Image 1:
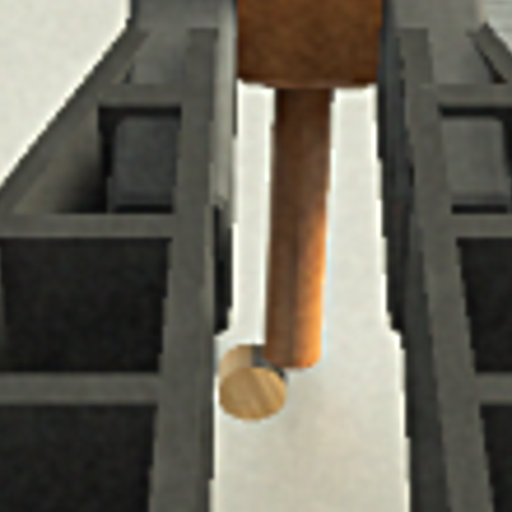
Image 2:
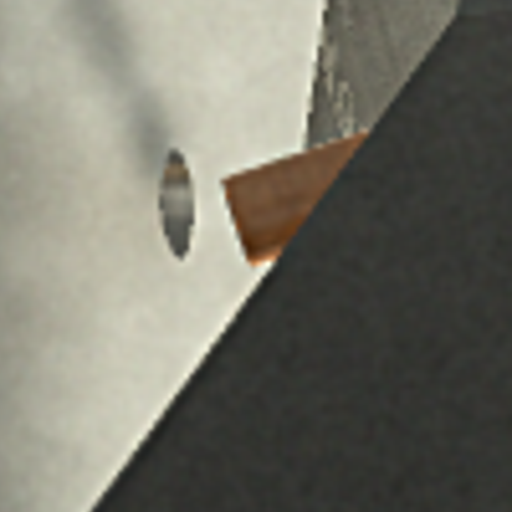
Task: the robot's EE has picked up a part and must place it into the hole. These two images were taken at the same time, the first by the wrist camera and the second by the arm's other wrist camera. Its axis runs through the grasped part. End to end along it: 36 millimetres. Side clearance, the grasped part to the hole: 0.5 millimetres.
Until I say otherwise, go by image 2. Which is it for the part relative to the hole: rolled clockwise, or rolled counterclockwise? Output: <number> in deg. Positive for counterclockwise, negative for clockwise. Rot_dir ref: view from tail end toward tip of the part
0

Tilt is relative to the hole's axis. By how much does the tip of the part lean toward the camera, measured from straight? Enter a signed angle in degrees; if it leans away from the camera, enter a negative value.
16°

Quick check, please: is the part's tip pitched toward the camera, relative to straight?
Yes

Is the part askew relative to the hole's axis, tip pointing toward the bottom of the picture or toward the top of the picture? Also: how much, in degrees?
Down, 9°

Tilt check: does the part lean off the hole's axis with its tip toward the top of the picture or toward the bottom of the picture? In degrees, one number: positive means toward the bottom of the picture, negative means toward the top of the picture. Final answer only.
9

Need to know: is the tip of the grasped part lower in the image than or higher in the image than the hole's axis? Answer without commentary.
Lower

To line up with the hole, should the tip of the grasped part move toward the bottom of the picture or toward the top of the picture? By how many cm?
Up, 0.19 cm

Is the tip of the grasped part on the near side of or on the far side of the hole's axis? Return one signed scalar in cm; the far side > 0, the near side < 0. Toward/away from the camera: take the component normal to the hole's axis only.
0.28

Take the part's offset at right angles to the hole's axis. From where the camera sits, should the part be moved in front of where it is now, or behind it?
in front
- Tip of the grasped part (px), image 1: x=291, y=348
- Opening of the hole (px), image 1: x=252, y=381
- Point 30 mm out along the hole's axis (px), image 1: x=248, y=99
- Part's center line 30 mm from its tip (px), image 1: x=307, y=2
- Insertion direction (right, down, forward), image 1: [0.00, 0.79, 0.61]
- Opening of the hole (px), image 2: x=177, y=204
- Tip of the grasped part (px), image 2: x=234, y=223
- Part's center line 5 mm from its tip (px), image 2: x=303, y=199
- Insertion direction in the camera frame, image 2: [-0.98, 0.17, 0.13]
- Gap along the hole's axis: 0.28 cm
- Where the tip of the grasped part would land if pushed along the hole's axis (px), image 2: x=194, y=229
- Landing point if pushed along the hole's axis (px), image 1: x=291, y=372
